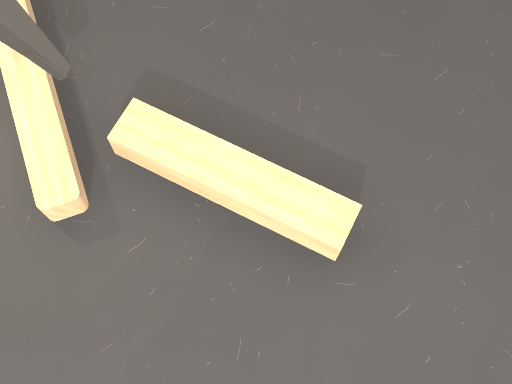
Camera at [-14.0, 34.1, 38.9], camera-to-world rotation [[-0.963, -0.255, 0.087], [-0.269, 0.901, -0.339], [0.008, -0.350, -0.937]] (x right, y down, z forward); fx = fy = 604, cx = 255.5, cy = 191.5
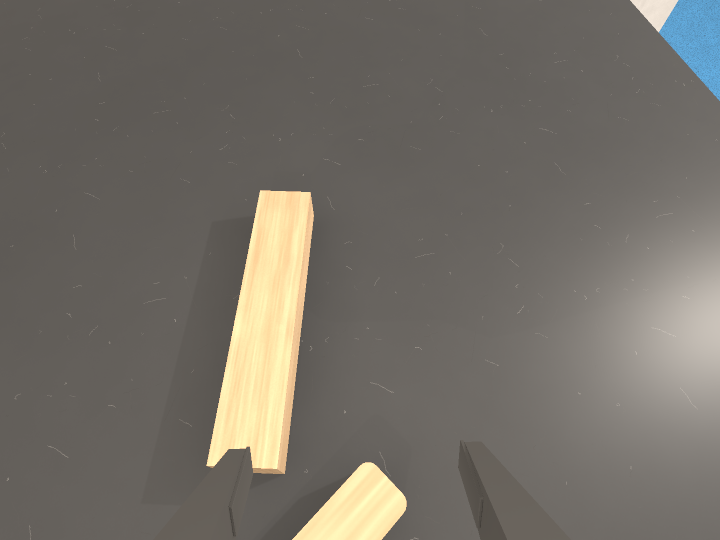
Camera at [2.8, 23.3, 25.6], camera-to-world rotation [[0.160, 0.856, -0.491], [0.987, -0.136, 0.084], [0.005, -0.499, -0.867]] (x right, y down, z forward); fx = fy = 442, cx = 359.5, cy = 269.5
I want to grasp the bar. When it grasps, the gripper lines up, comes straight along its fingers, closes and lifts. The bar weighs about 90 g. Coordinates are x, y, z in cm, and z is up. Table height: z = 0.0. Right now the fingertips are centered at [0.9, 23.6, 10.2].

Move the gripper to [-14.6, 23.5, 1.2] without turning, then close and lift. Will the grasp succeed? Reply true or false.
false

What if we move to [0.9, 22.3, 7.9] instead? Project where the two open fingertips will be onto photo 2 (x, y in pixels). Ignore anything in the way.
[229, 474] and [411, 468]

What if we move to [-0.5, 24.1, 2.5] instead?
[294, 446] and [430, 442]

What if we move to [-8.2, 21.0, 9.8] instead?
[184, 244] and [341, 240]

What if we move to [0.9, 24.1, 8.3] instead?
[278, 464] and [462, 458]
